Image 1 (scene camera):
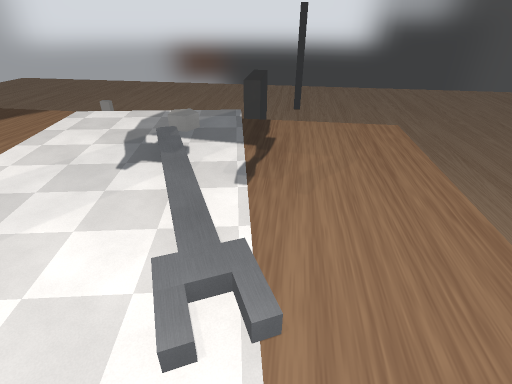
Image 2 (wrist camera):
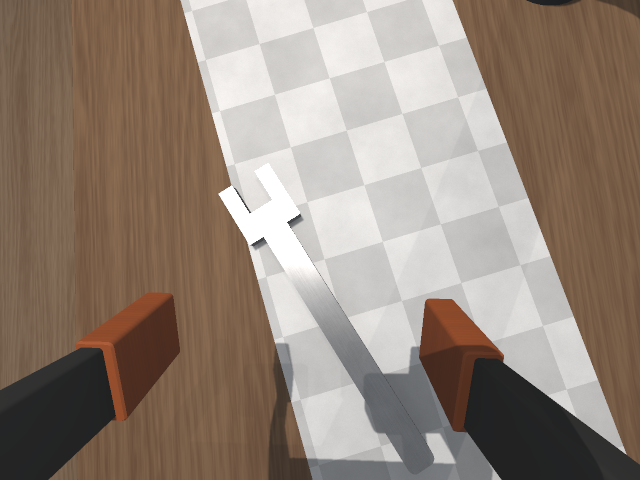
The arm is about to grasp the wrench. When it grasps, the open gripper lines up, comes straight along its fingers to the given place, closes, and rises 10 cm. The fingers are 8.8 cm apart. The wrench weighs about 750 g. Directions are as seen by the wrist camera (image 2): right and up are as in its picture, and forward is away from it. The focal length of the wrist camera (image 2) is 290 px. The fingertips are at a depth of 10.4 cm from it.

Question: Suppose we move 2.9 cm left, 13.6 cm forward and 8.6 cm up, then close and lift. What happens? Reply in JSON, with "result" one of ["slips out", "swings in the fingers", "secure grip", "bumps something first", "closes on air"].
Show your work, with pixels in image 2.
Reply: Open fingertips: (223, 173) and (329, 174)
Their height above the table: 2.3 cm
Way in: clear.
Between the pads: nothing. They close 0.6 cm short of it.
Answer: {"result": "closes on air"}

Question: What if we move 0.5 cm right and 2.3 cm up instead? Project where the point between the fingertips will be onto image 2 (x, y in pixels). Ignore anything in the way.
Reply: (312, 263)

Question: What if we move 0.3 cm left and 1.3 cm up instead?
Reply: (289, 291)

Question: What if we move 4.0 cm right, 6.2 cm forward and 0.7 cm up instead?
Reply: (375, 282)

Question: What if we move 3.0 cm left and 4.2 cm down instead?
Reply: (214, 442)

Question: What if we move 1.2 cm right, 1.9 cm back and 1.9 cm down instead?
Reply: (333, 412)

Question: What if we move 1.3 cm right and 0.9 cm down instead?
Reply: (333, 351)

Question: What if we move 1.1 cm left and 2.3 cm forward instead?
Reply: (276, 310)
